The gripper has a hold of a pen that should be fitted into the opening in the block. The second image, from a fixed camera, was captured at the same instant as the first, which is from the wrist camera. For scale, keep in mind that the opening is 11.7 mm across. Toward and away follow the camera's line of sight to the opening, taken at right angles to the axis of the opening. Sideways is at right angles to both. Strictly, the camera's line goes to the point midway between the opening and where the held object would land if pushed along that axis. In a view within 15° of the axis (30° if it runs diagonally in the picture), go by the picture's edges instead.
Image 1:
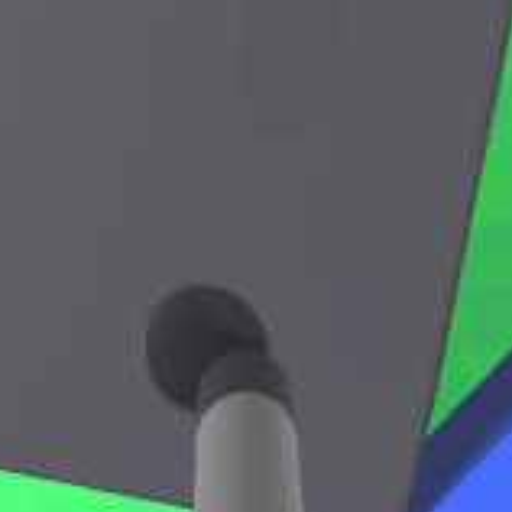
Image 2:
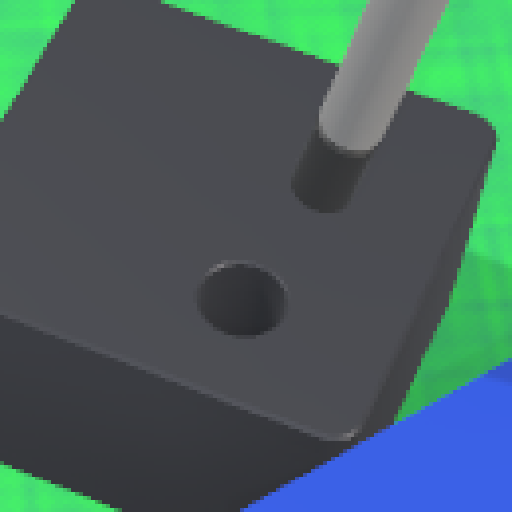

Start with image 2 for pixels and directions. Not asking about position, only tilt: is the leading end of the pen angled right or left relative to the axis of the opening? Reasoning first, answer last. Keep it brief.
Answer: Leading end at (320, 191)
30 mm back along its center line: (399, 20)
If it were straight, that would be at (356, 6)
The difference has a component of 44.6 px right
At about 9.2 px/mm, that's 44.6 / 9.2 = 4.8 mm
Its tail end leans asin(4.8 / 30) = 9° that way, so its leading end points left
So: Left

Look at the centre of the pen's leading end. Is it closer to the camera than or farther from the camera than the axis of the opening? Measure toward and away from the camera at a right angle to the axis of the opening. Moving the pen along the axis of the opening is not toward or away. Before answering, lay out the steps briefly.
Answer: Image 2: leading end at (320, 191), opening at (242, 298)
Image 1: leading end at (245, 393), opening at (205, 351)
Let g be the gap along the axis, d the offset away from image 2's camera, and s the offset to the right in image 2
s ≈ 7.3 mm
In image 2 it looks 14.0 mm out along the axis: 0.62 g + 0.79 d - 0.02 s = 14.0
In image 1 it looks 0.9 mm out along the axis: 0.31 g - 0.75 d - 0.59 s = 0.9
Solving: g = 20.7 mm, d = 1.6 mm
So: Farther

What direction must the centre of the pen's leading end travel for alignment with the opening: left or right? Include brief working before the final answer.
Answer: Leading end at (320, 191), opening at (242, 298)
Gap along the axis ≈ 20.7 mm
Pushed straight in, it lands at (299, 297)
Its miss has a component of 55.6 px right
Scale that way ≈ 7.67 px/mm
Offset = 55.6 / 7.67 = 7.2 mm
So: Left
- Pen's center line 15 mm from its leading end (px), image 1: (246, 450)
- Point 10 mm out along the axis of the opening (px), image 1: (186, 381)
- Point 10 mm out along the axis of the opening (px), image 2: (250, 248)
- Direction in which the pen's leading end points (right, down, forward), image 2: [-0.18, 0.37, 0.91]
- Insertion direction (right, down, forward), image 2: [-0.03, 0.43, 0.90]
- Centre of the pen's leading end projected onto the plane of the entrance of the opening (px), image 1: (279, 329)

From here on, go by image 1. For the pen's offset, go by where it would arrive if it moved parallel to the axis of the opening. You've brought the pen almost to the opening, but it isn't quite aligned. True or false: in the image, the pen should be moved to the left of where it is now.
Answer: True
